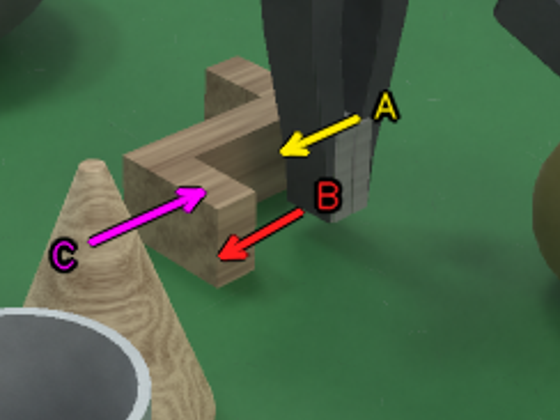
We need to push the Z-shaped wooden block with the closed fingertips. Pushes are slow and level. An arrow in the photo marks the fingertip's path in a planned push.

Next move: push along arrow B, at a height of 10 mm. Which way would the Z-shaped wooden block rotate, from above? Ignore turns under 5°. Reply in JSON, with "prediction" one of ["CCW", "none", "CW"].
{"prediction": "CW"}
